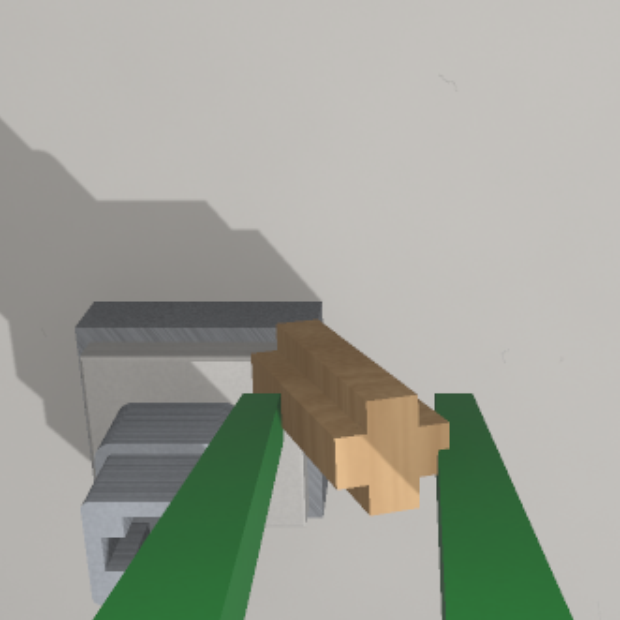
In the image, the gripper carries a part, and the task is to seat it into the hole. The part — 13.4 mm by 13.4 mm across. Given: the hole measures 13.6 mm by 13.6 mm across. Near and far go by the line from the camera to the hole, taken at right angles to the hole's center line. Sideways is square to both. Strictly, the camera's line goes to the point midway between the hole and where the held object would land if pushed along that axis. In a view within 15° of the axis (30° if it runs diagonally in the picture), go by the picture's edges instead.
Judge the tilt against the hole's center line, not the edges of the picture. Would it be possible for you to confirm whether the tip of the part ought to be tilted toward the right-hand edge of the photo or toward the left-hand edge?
It ought to be tilted toward the right-hand edge.
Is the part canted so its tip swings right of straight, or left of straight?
Left
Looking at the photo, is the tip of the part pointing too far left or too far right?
It's pointing too far left.
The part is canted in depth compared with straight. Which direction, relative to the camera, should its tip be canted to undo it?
Toward the camera
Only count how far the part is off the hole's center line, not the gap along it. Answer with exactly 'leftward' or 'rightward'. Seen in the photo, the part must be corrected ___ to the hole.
leftward
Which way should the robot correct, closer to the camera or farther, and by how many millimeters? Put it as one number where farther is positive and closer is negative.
+43.1 mm
